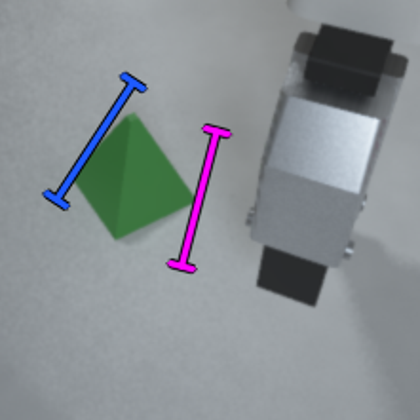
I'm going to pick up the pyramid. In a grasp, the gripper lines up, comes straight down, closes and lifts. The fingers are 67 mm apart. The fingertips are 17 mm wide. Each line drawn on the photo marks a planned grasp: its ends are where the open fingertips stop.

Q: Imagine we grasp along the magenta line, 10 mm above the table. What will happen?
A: A finger catches its edge, and pushes it aside.
